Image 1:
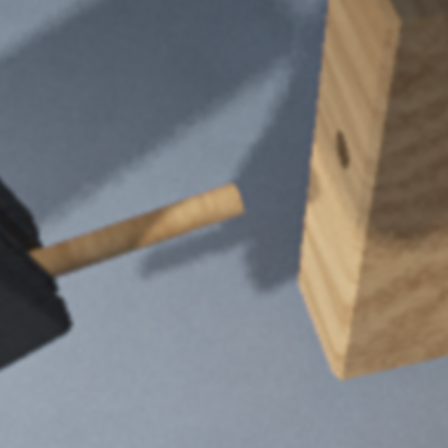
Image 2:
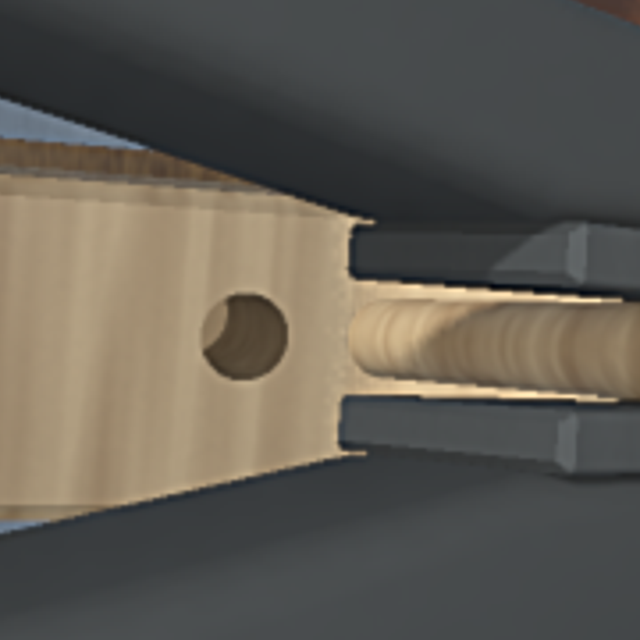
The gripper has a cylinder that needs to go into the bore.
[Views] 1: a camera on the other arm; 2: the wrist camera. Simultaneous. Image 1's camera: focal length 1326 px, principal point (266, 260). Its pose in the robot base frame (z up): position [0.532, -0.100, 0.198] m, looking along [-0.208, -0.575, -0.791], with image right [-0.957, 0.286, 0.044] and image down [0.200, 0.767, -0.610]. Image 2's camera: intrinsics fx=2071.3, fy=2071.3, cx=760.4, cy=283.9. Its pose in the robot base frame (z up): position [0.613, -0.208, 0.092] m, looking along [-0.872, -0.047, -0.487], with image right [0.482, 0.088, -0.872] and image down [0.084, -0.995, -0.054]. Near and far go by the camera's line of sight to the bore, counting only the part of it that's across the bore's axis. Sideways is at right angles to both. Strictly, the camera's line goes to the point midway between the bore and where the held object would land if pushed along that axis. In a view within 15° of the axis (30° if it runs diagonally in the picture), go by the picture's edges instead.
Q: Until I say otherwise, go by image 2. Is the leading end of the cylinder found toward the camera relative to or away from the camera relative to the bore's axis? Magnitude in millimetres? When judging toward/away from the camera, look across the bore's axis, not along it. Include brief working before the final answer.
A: Image 2: tip at (385, 338), bore at (244, 336)
Image 1: tip at (237, 198), bore at (342, 150)
Let g be the gap along the axis, d the offset away from image 2's camera, and s the offset downward in image 2
s ≈ -2.9 mm
In image 2 it looks 7.6 mm out along the axis: 0.28 g + 0.96 d + 0.04 s = 7.6
In image 1 it looks 16.3 mm out along the axis: 0.96 g + 0.26 d + 0.11 s = 16.3
Solving: g = 16.4 mm, d = 3.2 mm
Final answer: away, 3.2 mm

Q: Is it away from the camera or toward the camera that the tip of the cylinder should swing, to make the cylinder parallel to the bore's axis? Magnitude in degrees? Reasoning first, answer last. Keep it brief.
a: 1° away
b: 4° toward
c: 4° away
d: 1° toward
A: Tip at (385, 338)
20 mm back along its center line: (548, 346)
If it were straight, that would be at (510, 380)
The difference has a component of 25.8 px away from the camera
At about 17.72 px/mm, that's 25.8 / 17.72 = 1.5 mm
Its rear end leans asin(1.5 / 20) = 4° that way, so its tip points toward the camera
Final answer: c

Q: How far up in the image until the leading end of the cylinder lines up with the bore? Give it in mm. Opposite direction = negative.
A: -2.9

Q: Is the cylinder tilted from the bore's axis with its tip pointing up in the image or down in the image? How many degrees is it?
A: down, 7°
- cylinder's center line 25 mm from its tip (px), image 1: (73, 254)
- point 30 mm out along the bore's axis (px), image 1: (142, 189)
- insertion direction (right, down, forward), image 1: [0.96, -0.20, 0.21]
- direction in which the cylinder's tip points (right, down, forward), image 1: [0.93, -0.33, 0.18]
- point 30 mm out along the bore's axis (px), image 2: (393, 396)
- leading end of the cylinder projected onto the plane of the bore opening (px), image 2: (305, 312)
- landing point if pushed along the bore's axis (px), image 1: (343, 177)
